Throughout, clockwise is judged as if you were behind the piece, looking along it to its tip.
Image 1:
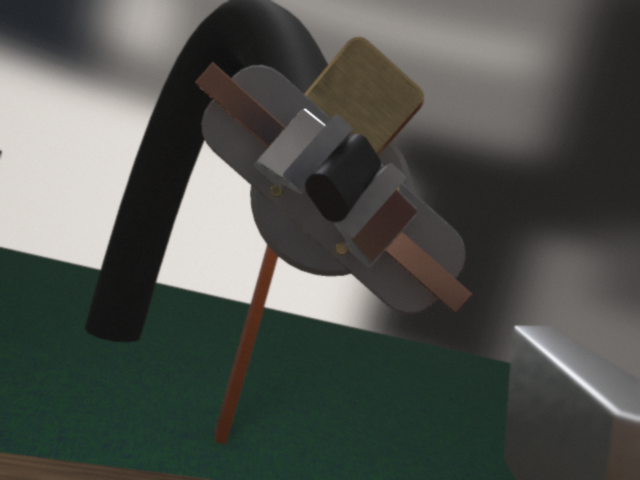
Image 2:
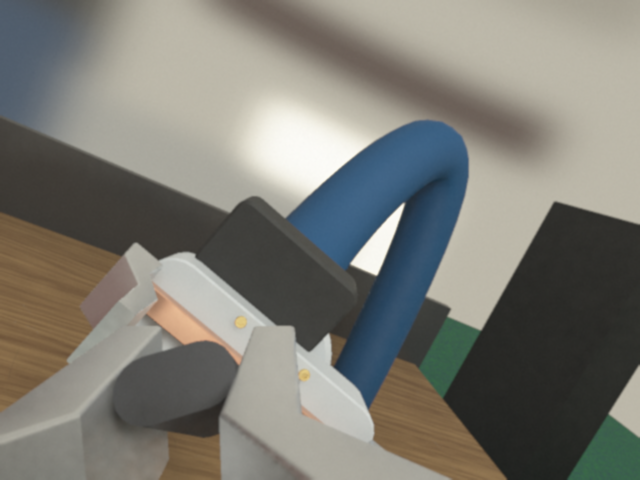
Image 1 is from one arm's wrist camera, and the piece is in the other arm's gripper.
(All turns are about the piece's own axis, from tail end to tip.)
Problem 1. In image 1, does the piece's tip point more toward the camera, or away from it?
Toward
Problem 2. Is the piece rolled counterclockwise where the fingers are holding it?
Yes
